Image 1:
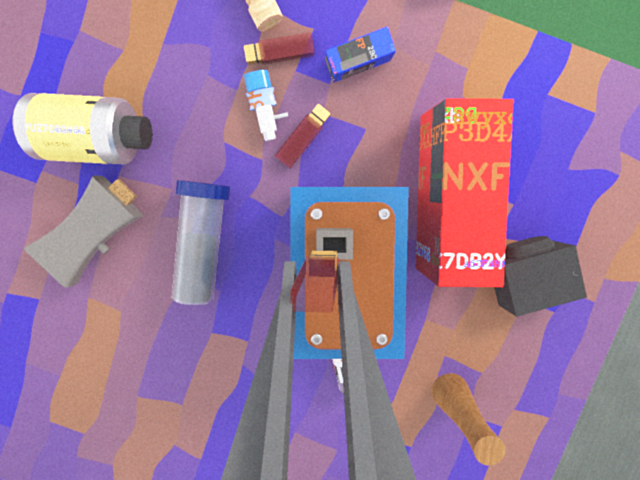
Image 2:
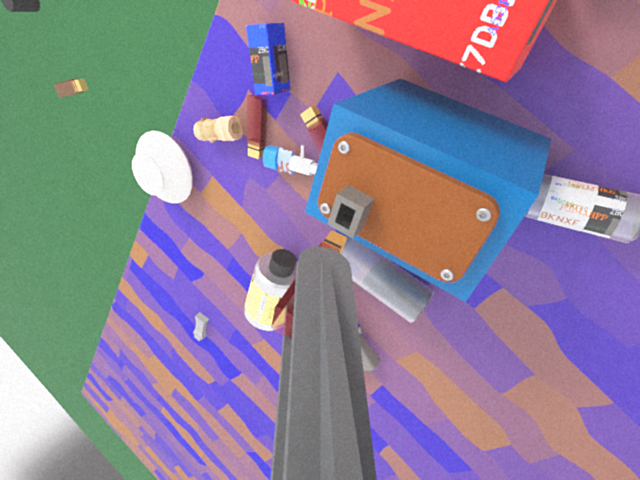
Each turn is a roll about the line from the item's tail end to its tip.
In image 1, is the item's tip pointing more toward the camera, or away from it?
Away
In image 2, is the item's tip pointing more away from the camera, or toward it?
Away
